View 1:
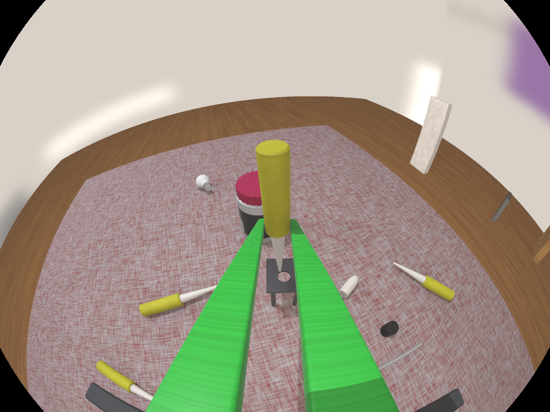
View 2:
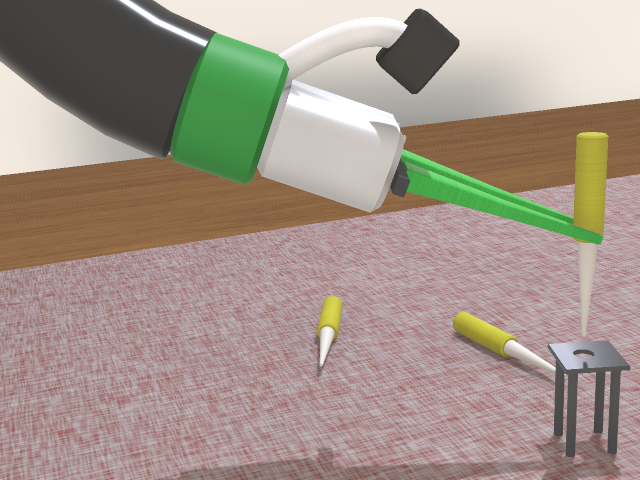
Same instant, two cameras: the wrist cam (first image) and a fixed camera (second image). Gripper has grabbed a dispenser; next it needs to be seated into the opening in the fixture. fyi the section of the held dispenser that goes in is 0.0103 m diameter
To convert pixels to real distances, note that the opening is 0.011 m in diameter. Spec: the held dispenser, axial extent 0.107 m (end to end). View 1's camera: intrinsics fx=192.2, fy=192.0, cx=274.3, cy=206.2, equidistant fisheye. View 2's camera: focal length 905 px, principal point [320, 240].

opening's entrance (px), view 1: [284, 276]
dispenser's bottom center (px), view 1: [280, 270]
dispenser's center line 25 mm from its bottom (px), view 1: [279, 254]
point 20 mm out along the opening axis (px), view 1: [284, 264]
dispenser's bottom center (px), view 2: [583, 335]
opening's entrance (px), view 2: [583, 353]
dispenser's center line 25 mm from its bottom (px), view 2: [585, 290]
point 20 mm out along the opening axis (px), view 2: [584, 318]
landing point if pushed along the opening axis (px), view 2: [583, 350]
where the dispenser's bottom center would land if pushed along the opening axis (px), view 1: [279, 275]
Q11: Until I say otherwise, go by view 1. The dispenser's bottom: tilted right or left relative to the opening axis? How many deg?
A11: 2° right
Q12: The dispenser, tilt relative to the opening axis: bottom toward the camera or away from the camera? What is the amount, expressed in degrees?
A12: 1° toward
